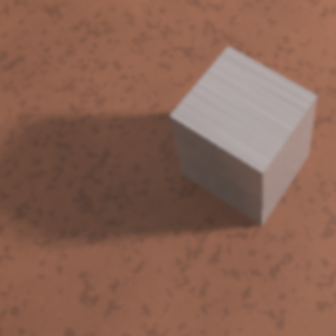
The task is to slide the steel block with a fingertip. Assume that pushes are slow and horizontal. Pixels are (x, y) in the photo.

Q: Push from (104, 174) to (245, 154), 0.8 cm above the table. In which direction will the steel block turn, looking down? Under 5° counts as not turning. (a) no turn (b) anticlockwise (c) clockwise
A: a
